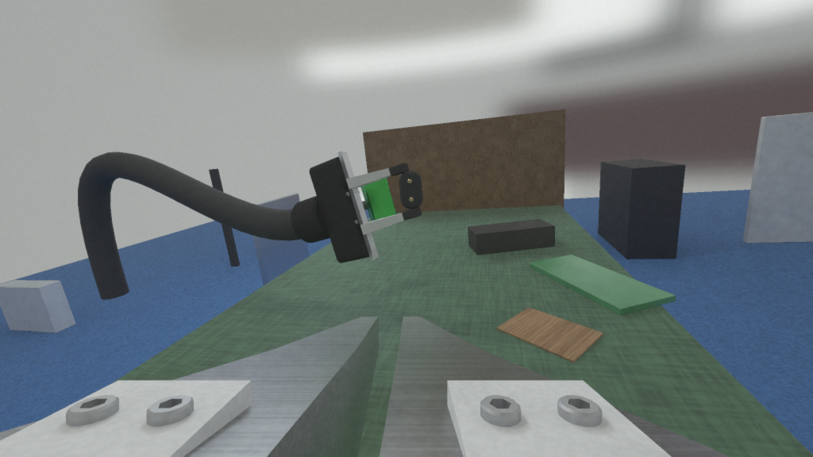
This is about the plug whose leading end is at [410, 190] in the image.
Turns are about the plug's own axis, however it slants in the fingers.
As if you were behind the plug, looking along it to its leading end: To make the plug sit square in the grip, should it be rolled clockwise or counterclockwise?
clockwise

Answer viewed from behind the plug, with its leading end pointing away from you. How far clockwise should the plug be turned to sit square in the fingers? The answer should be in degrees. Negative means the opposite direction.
11

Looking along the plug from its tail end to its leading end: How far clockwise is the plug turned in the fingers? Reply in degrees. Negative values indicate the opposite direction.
-11

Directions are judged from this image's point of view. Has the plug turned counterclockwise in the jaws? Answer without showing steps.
no
